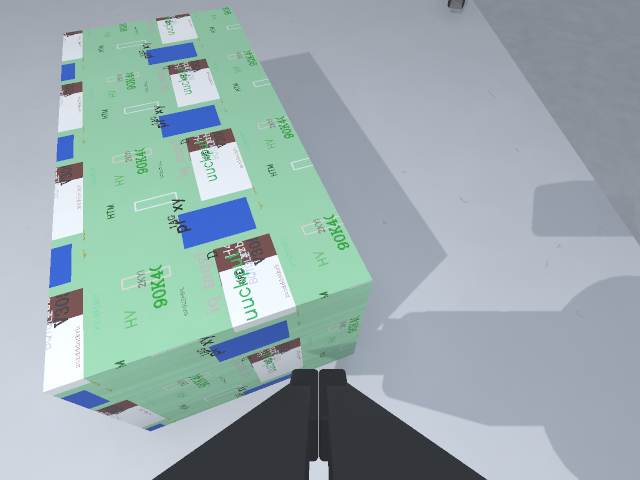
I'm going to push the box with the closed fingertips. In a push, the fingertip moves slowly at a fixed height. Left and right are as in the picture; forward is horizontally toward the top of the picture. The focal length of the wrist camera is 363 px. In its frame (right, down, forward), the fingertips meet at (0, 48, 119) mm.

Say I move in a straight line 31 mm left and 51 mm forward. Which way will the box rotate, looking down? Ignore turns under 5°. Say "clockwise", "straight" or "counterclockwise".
straight
